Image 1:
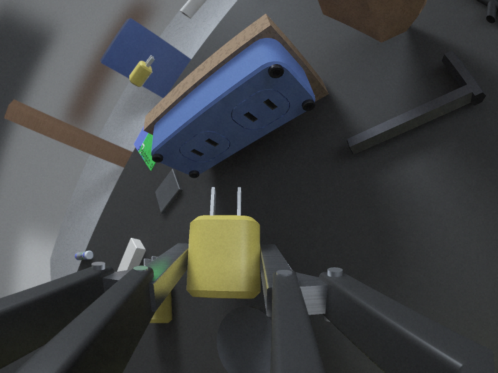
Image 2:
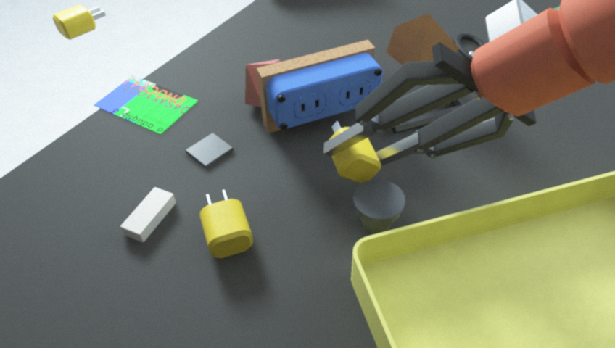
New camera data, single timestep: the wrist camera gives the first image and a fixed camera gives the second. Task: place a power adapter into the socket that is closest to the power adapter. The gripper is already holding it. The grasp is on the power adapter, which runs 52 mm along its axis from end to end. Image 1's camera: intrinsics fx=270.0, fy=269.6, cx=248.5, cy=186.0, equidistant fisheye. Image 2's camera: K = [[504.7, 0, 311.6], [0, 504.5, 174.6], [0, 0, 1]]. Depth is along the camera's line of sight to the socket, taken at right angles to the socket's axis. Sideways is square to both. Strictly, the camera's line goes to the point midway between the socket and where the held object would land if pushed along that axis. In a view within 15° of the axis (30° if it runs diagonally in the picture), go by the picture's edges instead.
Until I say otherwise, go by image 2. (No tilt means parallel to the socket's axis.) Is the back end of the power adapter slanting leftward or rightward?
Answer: It slants leftward.
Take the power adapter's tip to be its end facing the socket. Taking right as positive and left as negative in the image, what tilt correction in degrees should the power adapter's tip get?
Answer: -7°
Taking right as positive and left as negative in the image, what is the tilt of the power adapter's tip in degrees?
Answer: 7°
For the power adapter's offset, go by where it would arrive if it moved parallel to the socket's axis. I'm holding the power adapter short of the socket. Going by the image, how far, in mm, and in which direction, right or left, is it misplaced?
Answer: 11.4 mm, right
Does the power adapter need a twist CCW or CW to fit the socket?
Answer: It needs a 39° twist CCW.
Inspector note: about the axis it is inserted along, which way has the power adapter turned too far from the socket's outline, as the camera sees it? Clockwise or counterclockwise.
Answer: clockwise
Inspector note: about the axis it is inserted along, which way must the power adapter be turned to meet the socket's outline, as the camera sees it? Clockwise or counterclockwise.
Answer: counterclockwise
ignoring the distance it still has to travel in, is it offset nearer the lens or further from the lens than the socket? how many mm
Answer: further from the lens, 6.6 mm
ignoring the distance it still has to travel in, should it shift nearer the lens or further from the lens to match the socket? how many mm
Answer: nearer the lens, 6.6 mm
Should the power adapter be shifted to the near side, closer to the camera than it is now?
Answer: Yes
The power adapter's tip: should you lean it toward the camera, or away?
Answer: toward
